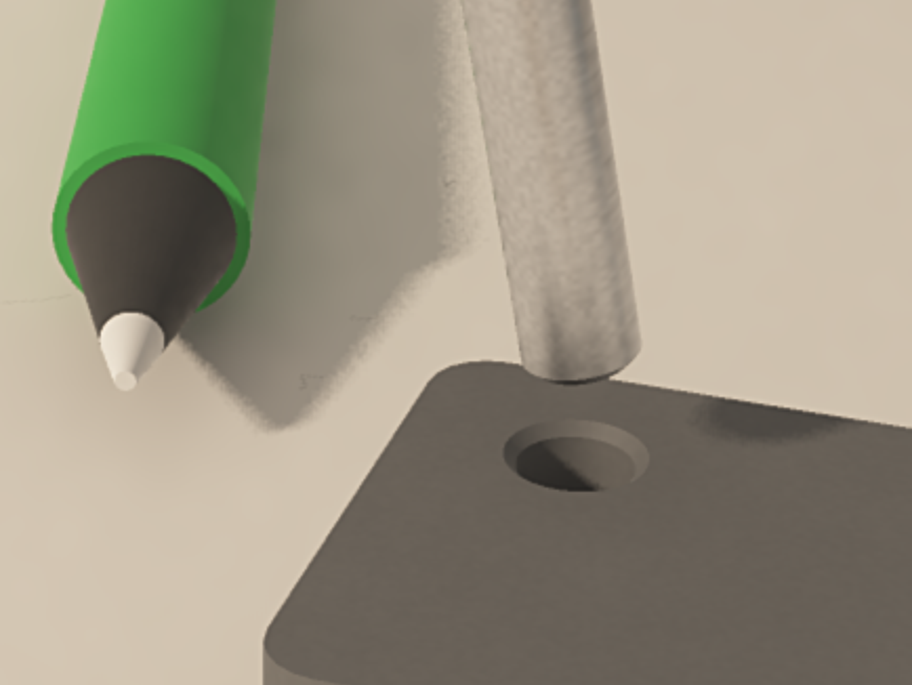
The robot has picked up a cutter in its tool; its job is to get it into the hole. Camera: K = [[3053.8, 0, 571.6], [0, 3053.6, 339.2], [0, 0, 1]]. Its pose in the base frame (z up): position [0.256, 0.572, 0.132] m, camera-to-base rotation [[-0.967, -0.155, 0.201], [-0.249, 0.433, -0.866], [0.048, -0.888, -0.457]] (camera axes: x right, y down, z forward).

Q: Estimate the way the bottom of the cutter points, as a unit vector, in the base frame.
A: [-0.18, -0.04, -0.98]
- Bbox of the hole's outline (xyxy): [516, 425, 636, 485]
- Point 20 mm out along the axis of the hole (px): (590, 193)
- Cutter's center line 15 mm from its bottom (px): (551, 158)
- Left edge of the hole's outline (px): (515, 451)
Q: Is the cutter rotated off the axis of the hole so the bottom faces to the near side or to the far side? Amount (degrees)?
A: 0.2° to the near side
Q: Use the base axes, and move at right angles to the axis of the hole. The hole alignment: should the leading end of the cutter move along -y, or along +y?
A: -y
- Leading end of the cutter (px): (583, 362)
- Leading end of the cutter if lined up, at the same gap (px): (582, 340)
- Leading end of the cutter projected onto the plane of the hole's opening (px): (576, 478)
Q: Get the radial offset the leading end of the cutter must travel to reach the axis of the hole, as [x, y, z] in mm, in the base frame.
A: [0.8, -3.1, 0.0]
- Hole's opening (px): (576, 455)
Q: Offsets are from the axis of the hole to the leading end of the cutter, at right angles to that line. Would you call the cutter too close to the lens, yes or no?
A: Yes
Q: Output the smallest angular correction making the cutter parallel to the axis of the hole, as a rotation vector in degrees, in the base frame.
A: [2, -11, 0]
